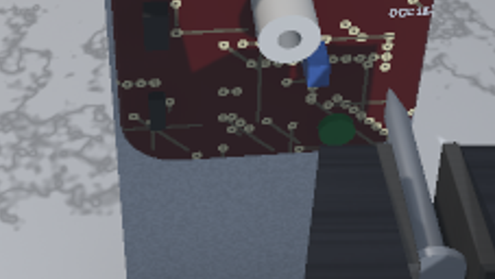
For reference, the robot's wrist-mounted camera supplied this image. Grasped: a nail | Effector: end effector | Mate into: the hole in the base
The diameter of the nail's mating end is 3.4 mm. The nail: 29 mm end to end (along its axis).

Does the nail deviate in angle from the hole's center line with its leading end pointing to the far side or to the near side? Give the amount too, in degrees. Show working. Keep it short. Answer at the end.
Leading end at (389, 89)
20 mm back along its center line: (419, 208)
If it were straight, that would be at (432, 215)
The difference has a component of 8.7 px to the near side
At about 5.07 px/mm, that's 8.7 / 5.07 = 1.7 mm
Its tail end leans asin(1.7 / 20) = 5° that way, so its leading end points to the far side
=> 5 deg to the far side
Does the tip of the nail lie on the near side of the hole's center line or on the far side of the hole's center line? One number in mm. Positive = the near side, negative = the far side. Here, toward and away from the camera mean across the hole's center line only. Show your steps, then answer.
Leading end at (389, 89), hole at (289, 39)
Gap along the axis ≈ 9.3 mm
Pushed straight in, it lands at (373, 44)
Its miss has a component of 25.6 px to the far side
Scale that way ≈ 4.76 px/mm
Offset = 25.6 / 4.76 = 5.4 mm
=> -5.4
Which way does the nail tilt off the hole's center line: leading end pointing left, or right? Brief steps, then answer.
Leading end at (389, 89)
20 mm back along its center line: (419, 208)
If it were straight, that would be at (432, 215)
The difference has a component of 11.1 px left
At about 8.2 px/mm, that's 11.1 / 8.2 = 1.4 mm
Its tail end leans asin(1.4 / 20) = 4° that way, so its leading end points right
=> Right
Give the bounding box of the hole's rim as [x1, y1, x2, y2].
[277, 30, 301, 48]
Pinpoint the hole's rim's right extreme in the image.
(301, 36)
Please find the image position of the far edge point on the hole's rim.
(292, 48)
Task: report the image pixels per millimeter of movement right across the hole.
6.5
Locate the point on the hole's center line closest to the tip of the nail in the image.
(299, 86)
